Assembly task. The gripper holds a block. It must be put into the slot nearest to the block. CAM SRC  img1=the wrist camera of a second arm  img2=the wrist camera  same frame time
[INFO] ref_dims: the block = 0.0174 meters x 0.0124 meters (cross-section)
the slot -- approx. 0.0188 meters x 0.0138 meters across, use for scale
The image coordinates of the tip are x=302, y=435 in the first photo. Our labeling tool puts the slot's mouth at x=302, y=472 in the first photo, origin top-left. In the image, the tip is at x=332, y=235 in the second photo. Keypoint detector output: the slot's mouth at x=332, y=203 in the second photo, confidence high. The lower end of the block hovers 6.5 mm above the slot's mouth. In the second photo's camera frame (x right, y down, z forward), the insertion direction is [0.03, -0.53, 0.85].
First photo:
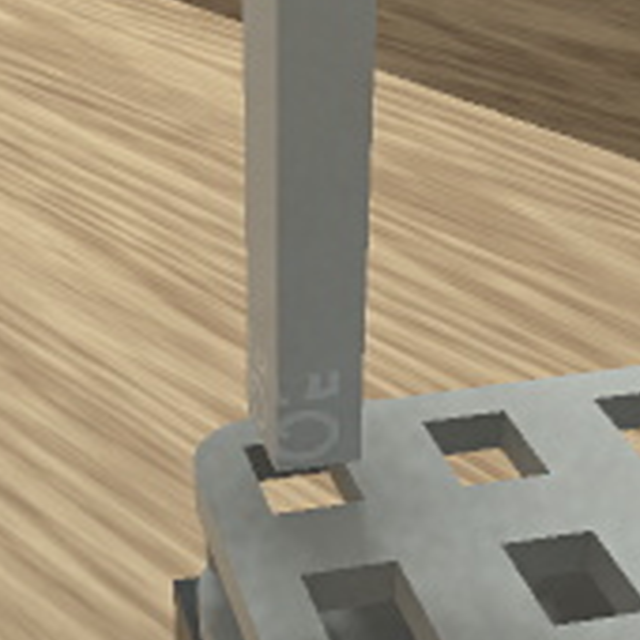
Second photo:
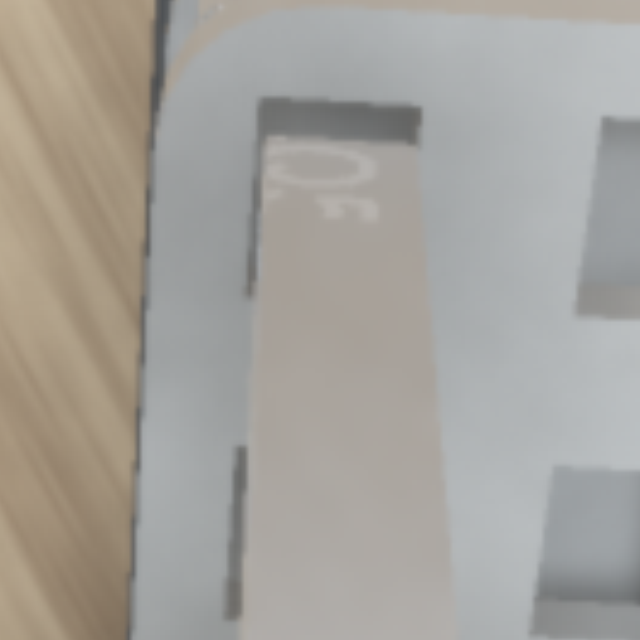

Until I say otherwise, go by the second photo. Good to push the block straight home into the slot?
Yes. It's lined up and straight, so push it straight in.
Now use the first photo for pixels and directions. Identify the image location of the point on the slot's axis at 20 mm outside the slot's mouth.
x=303, y=354
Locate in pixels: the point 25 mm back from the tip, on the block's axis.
x=304, y=281
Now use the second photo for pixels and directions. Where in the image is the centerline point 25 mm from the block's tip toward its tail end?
x=335, y=376
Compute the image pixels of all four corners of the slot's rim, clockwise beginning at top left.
x=258, y=96, x=422, y=106, x=402, y=306, x=245, y=297
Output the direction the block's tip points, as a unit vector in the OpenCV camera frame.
[0.04, -0.53, 0.85]
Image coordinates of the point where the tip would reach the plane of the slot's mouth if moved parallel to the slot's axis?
x=332, y=203
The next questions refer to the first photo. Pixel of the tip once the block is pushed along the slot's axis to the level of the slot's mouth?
x=302, y=472
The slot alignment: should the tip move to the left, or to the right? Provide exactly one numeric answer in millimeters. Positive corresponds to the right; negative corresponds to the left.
0
